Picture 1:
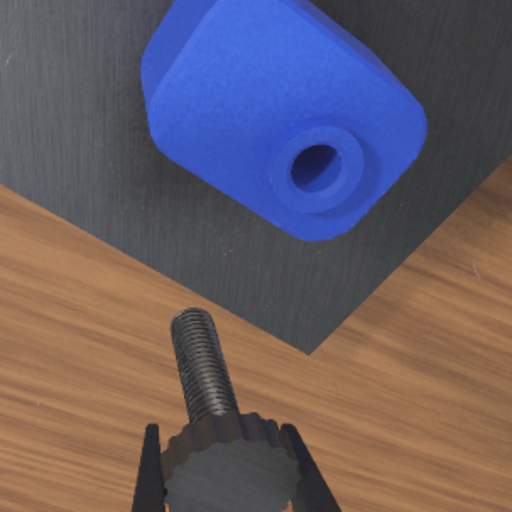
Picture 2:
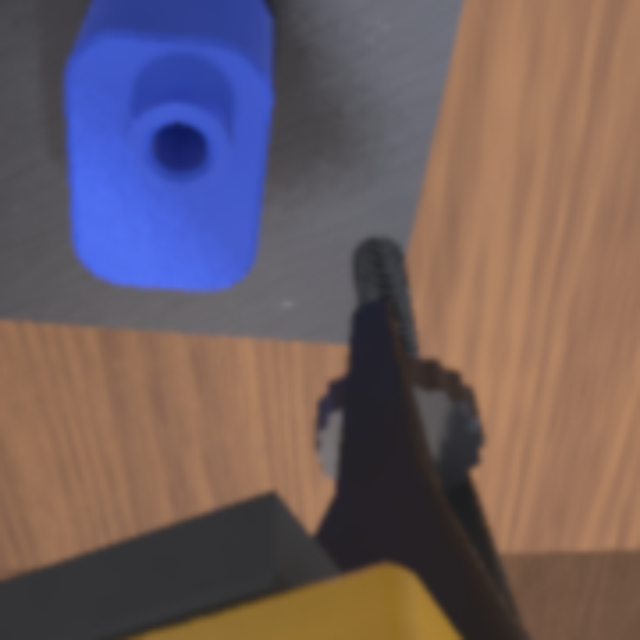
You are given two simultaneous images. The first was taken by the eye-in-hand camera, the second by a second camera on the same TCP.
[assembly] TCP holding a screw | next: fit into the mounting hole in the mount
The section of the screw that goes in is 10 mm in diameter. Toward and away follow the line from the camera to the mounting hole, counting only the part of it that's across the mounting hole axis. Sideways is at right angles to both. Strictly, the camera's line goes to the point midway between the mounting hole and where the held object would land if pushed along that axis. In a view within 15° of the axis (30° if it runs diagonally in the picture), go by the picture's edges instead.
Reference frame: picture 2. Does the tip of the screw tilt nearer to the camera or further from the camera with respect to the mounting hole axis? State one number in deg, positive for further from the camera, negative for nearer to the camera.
2.1
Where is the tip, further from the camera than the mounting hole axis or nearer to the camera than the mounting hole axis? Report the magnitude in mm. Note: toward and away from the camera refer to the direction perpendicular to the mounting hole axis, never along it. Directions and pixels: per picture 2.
11.8 mm further
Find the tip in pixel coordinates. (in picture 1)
(191, 325)
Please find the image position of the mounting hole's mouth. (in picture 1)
(317, 171)
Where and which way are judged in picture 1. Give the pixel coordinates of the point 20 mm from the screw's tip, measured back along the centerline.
(205, 383)
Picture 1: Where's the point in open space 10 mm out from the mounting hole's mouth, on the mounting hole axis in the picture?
(328, 192)
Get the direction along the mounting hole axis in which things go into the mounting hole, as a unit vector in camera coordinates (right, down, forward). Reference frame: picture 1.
[-0.04, -0.65, 0.76]
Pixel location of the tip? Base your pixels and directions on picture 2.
(377, 257)
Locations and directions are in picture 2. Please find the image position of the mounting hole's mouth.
(179, 151)
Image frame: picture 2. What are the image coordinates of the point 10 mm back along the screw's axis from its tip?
(381, 289)
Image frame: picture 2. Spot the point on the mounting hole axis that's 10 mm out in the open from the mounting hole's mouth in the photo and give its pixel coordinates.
(174, 179)
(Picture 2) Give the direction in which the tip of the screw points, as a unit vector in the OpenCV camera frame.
[0.01, -0.61, 0.79]
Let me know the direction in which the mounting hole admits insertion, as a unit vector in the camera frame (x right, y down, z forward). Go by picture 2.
[-0.01, -0.64, 0.77]
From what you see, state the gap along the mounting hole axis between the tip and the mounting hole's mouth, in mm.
17.7
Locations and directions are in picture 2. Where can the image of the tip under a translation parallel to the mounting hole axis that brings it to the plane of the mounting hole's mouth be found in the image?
(370, 204)
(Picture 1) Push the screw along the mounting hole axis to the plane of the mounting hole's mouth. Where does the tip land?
(183, 281)
